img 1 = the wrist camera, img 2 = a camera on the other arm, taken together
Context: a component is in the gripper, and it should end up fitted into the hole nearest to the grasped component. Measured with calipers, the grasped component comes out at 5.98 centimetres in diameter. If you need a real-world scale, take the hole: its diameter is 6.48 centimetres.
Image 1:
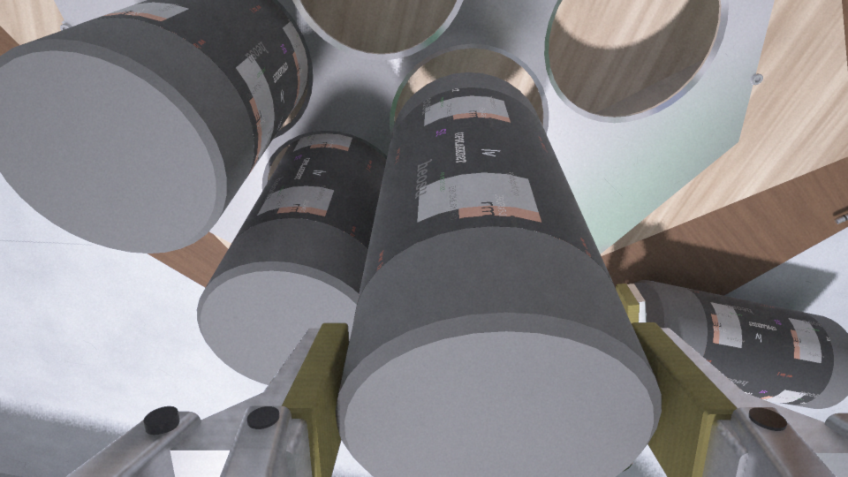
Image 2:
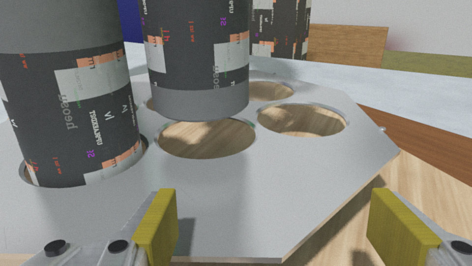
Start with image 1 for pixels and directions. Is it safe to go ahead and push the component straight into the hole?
No. Shift the component 2.2 mm to the right. Then slide it straight in.
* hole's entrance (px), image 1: [468, 126]
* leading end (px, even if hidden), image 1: [466, 146]
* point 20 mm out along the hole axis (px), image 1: [471, 146]
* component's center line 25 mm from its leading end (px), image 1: [469, 176]
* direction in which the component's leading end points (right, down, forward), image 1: [0.02, -0.57, 0.82]
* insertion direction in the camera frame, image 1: [0.01, -0.57, 0.82]
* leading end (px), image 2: [202, 104]
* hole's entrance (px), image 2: [207, 132]
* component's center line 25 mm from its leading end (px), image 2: [199, 65]
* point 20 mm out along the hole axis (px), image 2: [205, 104]
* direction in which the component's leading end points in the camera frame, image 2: [0.02, 0.90, 0.44]
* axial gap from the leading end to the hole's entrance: 19.7 mm
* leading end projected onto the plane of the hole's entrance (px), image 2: [203, 132]
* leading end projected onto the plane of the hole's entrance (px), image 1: [463, 127]
